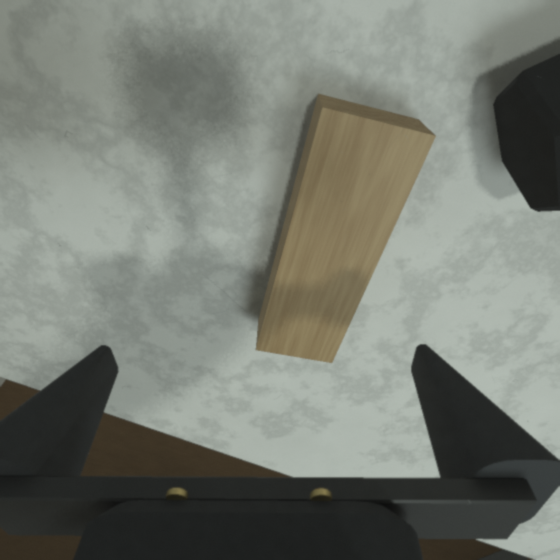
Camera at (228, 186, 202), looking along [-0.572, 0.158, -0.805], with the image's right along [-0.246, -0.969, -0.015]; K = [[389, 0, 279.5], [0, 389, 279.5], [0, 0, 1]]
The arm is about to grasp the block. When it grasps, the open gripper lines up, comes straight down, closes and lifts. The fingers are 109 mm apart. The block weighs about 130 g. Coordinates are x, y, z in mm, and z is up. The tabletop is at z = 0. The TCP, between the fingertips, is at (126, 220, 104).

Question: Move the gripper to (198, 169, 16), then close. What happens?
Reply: The fingers miss it, and close on air.

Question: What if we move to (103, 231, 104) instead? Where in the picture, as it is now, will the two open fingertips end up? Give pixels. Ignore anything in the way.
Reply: (119, 400) and (388, 400)
